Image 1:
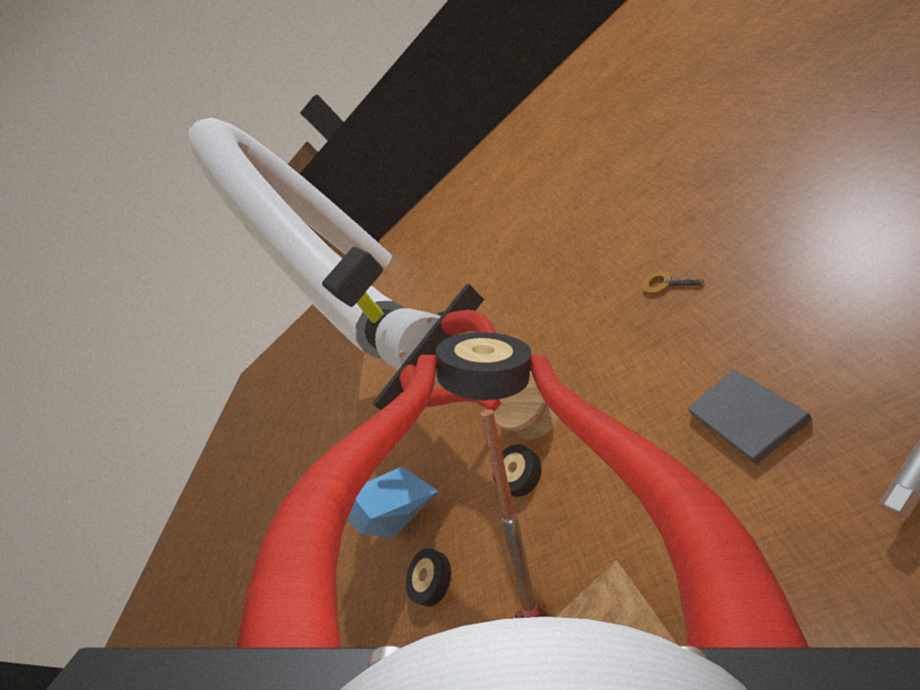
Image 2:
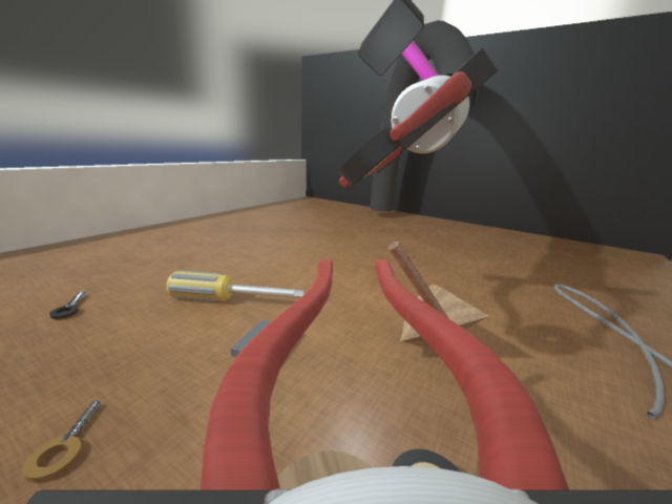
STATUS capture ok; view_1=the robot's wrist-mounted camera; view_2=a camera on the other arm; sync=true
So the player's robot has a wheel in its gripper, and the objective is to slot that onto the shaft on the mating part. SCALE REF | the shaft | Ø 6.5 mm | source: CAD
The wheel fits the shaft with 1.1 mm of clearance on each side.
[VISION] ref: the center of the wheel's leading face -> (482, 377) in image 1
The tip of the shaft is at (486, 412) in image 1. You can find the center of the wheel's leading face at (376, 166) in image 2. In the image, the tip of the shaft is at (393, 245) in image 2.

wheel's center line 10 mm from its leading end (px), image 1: (483, 354)
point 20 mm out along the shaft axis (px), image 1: (478, 375)
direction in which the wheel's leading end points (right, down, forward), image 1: [0.00, 0.92, 0.40]
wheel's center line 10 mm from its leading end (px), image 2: (365, 152)
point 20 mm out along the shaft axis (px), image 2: (373, 214)
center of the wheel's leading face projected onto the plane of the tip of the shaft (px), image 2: (404, 210)
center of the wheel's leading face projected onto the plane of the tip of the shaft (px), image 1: (498, 448)
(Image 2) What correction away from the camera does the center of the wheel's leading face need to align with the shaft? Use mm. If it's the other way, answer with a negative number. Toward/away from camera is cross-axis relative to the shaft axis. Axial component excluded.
-32.3
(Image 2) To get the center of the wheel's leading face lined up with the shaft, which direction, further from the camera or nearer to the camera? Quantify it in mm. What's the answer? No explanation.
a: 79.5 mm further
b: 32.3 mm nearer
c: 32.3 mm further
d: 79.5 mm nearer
b
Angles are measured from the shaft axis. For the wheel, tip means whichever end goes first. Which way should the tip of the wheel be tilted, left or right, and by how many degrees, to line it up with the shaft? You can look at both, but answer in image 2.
Left, 7 degrees
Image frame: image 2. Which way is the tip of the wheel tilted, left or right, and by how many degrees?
Right, 7 degrees
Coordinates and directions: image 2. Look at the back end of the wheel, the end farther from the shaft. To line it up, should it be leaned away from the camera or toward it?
Toward it
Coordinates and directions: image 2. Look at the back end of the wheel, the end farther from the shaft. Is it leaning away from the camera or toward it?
Away
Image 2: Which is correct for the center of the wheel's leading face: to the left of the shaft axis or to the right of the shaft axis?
right
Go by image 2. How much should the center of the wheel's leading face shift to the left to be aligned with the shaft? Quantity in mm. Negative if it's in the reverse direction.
+14.9
